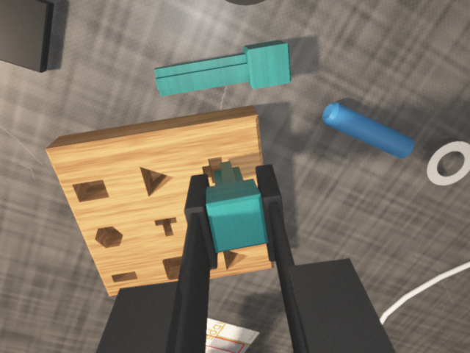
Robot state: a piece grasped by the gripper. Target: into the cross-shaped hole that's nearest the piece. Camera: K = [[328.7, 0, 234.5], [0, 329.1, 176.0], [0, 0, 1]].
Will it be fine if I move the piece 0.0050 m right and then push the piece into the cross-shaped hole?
No. That move goes the wrong way. Tilt the piece's back end 11.0° farther from the camera, pivoting on its tip. Move the piece 0.0050 m left. Then slide it straight in.
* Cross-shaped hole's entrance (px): (216, 170)
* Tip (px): (227, 173)
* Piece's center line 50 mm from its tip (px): (235, 211)
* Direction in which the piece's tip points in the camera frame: [-0.08, -0.27, 0.96]
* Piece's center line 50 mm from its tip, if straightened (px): (237, 234)
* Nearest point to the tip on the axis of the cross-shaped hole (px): (217, 174)
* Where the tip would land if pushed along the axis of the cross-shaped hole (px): (226, 169)
